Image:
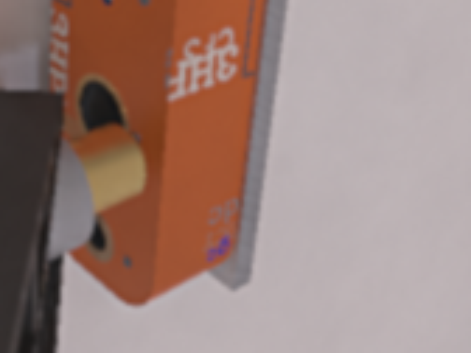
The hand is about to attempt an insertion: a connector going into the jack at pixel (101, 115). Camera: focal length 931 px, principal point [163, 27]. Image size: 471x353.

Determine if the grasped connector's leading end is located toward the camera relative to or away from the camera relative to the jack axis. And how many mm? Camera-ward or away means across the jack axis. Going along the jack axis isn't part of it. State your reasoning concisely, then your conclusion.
Tip at [129, 157], jack at [101, 115]
Gap along the axis ≈ 2.4 mm
Pushed straight in, it lands at [141, 152]
Its miss has a component of 24.3 px toward the camera
Scale that way ≈ 3.48 px/mm
Offset = 24.3 / 3.48 = 7.0 mm
So: 7.0 mm toward

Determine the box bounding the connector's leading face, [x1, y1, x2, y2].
[113, 131, 146, 182]

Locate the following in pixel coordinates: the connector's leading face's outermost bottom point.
[138, 181]

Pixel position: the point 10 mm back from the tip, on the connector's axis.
[77, 177]

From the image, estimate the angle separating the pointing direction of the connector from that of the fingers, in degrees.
48

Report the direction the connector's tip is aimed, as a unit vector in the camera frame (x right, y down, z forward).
[0.75, -0.23, 0.62]

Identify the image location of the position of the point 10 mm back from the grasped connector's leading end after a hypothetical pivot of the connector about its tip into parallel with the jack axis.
[77, 177]
